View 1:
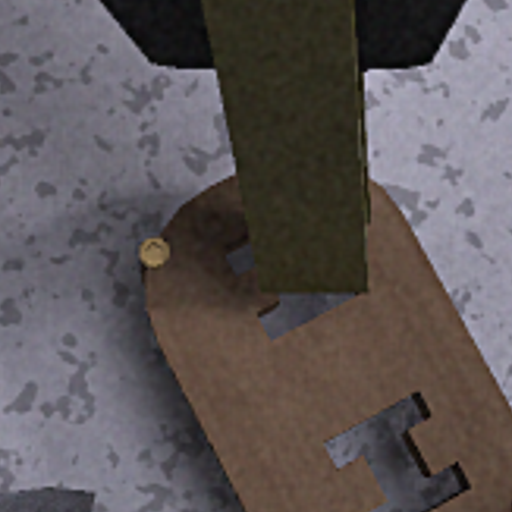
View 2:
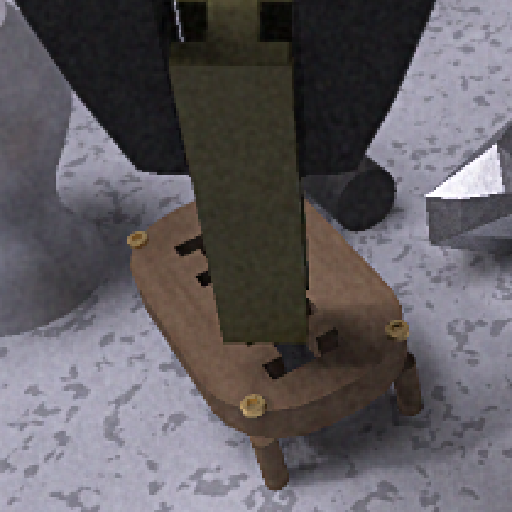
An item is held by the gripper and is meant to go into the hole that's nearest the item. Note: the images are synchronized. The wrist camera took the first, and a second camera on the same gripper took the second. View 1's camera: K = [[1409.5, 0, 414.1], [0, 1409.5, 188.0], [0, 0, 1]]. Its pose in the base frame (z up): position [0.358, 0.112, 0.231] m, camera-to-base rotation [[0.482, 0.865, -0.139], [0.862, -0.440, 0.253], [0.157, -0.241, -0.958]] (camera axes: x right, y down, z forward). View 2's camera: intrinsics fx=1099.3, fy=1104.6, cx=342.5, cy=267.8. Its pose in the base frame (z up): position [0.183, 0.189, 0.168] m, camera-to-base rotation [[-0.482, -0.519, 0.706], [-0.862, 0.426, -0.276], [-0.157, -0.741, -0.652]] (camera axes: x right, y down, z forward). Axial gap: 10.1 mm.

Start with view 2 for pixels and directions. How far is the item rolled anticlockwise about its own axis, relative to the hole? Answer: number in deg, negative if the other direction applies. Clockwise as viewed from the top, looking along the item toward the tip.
-30.6
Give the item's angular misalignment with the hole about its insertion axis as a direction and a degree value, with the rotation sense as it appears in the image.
clockwise 30.6 deg
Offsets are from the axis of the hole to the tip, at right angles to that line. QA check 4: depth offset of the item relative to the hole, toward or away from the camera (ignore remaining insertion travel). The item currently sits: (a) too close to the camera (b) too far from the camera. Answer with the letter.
a
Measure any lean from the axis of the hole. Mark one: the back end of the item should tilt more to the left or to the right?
left
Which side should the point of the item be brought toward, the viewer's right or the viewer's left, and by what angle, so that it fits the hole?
The viewer's right, 4.6°
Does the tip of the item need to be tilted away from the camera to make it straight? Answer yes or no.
no
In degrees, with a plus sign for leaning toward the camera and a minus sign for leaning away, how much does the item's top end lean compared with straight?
+18.9°
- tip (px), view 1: x=316, y=247
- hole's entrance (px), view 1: x=292, y=270
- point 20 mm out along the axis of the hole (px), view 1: x=303, y=243
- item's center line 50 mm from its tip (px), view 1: x=290, y=34
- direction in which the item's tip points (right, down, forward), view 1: [0.00, 0.52, 0.85]
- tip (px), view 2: x=266, y=307
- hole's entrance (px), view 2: x=291, y=337
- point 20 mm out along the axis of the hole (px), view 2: x=270, y=259
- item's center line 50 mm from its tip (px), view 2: x=246, y=139
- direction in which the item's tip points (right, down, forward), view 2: [0.00, 0.52, 0.85]
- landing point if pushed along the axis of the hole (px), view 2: x=277, y=345
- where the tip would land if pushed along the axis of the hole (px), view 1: x=310, y=260
